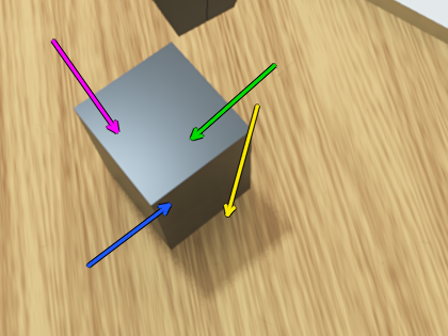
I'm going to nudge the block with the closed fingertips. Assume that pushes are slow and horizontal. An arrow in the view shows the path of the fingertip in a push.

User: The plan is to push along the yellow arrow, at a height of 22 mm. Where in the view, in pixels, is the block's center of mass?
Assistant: (171, 152)

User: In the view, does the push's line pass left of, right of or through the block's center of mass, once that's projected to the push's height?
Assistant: Right of it

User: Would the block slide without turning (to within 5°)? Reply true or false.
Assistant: false
